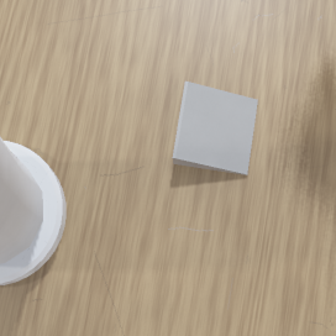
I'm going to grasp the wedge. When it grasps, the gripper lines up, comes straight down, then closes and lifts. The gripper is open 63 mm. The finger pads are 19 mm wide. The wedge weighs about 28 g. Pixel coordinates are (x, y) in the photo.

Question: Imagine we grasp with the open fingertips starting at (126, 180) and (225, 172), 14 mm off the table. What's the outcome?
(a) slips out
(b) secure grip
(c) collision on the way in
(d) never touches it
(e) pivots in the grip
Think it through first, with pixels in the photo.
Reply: Way in: clear.
The fingers overlap it by 7 mm from their tips.
They meet a corner or a slope.
That's too steep for friction to hold.
Answer: a
